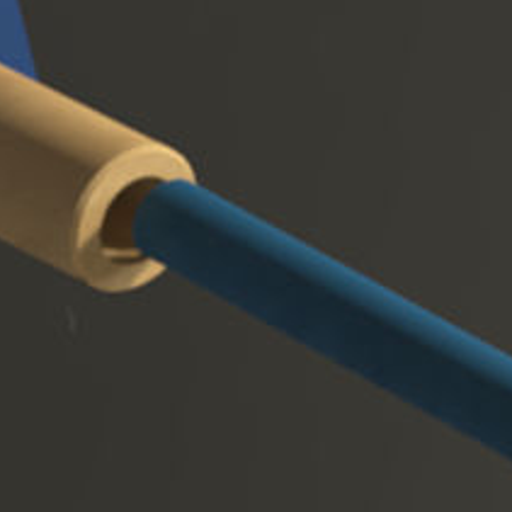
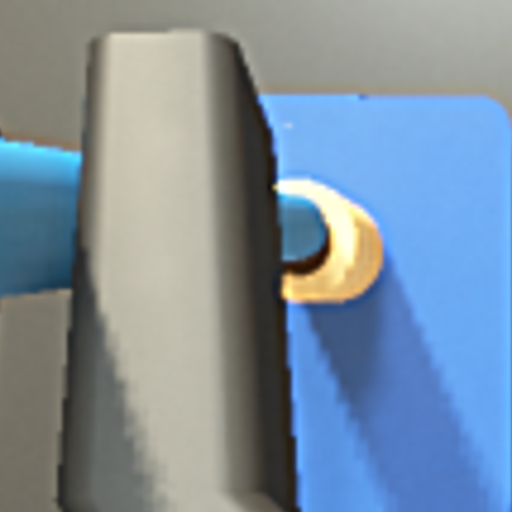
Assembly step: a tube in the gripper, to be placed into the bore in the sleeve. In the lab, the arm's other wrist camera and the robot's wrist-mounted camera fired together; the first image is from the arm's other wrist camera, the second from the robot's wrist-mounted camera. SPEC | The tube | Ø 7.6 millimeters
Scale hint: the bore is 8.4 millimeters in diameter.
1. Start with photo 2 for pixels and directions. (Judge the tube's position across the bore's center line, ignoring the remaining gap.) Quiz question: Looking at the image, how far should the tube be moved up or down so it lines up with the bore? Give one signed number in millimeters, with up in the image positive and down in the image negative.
-1.6 mm
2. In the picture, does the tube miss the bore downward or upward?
It misses upward in the picture.
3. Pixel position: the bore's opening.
x=296, y=241
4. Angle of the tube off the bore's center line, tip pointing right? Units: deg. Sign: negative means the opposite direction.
0
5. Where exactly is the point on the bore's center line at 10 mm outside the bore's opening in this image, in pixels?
x=283, y=237
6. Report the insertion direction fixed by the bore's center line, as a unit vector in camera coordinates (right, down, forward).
[-0.02, 0.08, 1.00]
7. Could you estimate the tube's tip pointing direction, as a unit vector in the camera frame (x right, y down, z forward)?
[-0.02, 0.03, 1.00]
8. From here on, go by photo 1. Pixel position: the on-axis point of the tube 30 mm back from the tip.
x=449, y=375
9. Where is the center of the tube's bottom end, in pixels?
x=168, y=219
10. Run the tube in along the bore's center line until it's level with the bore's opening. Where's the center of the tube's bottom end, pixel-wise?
x=153, y=211
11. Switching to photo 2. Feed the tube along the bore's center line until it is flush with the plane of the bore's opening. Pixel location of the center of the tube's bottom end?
x=296, y=226
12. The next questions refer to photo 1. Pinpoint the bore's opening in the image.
x=139, y=221
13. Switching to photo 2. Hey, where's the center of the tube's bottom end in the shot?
x=294, y=226
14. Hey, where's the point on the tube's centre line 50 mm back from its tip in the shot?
x=207, y=224
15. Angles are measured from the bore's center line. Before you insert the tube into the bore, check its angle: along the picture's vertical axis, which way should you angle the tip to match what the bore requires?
Down
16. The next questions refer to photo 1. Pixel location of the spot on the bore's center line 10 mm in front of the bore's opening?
x=235, y=269
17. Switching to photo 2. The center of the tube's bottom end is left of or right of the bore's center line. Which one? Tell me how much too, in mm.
Left, 0.1 mm
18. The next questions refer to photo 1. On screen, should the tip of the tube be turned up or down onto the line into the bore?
down
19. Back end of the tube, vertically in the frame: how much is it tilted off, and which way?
2°, down
